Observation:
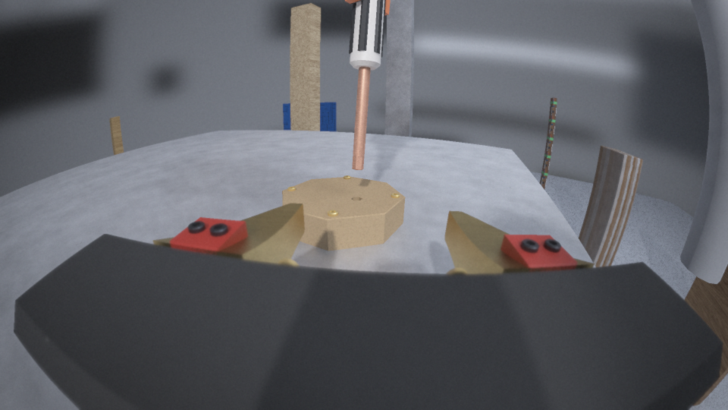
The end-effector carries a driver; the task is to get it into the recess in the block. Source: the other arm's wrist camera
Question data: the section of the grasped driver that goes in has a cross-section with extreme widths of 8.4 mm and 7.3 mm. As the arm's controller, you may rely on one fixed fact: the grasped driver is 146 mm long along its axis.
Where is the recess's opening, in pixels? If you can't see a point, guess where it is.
(356, 198)

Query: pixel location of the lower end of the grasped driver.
(357, 169)

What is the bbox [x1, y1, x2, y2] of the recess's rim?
[351, 196, 362, 200]

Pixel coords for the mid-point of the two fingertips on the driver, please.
(367, 7)

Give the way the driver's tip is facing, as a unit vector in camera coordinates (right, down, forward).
[-0.07, 0.97, 0.25]

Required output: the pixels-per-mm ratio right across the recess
1.3

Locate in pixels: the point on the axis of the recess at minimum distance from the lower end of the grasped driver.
(357, 170)

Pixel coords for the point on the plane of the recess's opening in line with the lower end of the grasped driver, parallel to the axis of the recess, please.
(357, 197)

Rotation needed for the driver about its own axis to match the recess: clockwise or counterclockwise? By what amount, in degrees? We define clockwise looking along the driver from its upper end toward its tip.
Unclear from this view: probably between 29 degrees clockwise and 12 degrees counterclockwise. I'd look again from closer, or from another side.

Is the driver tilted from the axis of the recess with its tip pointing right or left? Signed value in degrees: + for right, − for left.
-3

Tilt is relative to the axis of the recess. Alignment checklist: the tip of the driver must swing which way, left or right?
right

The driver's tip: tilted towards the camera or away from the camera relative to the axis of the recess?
Towards

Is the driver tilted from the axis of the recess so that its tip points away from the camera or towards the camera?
Towards

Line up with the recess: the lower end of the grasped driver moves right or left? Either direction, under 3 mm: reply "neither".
neither

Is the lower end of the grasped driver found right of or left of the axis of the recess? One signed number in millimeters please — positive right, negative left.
0.5
